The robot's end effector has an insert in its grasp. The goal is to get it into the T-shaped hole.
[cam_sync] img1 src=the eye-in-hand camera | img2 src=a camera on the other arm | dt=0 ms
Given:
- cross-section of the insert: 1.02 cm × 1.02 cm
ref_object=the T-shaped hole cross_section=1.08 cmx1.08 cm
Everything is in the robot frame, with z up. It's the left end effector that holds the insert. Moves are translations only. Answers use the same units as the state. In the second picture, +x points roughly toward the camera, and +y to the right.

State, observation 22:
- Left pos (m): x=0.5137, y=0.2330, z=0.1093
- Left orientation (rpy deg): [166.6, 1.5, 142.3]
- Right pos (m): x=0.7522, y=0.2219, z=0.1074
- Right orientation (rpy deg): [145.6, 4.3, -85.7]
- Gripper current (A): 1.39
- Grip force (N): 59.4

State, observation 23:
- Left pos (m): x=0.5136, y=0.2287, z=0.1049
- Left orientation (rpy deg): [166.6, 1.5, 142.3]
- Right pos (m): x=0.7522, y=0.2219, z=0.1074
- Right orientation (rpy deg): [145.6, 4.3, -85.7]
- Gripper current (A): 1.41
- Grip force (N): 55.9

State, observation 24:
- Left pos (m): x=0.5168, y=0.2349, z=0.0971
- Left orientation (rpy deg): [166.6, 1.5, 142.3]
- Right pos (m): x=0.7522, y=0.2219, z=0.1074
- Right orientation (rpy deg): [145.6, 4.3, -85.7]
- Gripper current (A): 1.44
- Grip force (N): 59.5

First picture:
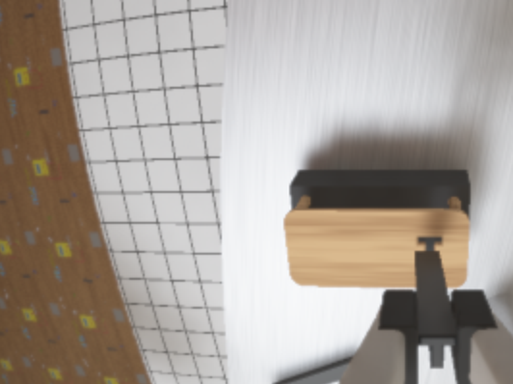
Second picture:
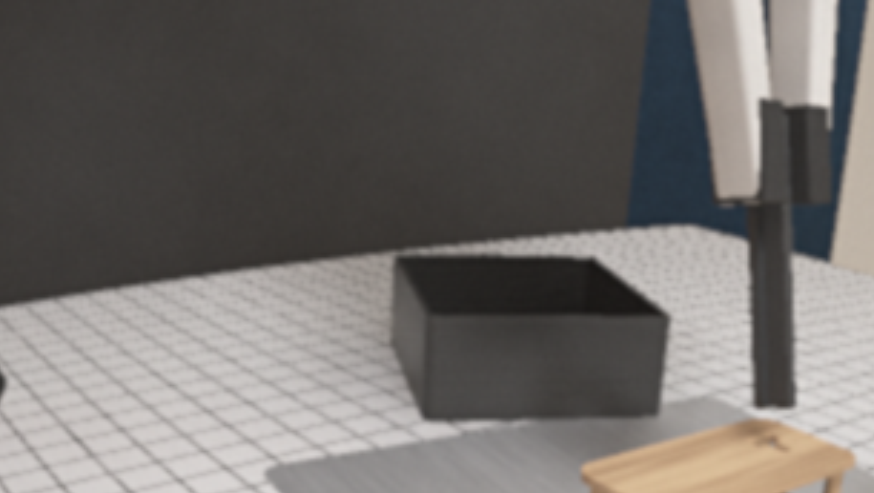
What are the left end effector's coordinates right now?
x=0.5168, y=0.2349, z=0.0971
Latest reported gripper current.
1.44 A
